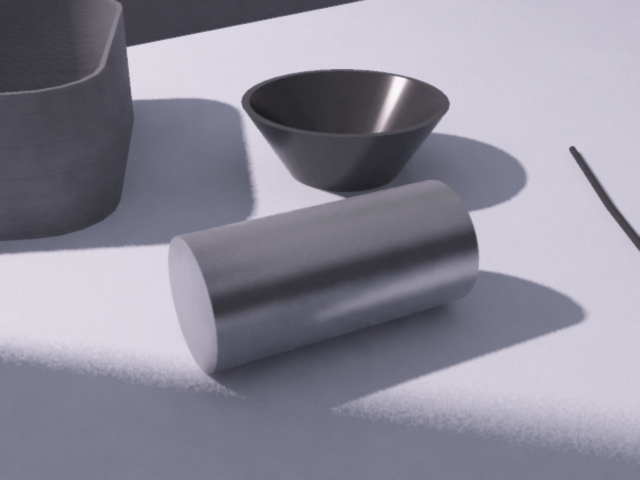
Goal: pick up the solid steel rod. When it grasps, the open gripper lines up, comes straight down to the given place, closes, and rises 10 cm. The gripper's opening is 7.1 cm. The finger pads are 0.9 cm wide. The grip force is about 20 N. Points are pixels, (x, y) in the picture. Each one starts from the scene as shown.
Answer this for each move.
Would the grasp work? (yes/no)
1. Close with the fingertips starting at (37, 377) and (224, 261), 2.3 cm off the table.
no
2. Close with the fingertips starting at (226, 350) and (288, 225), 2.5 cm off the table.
no
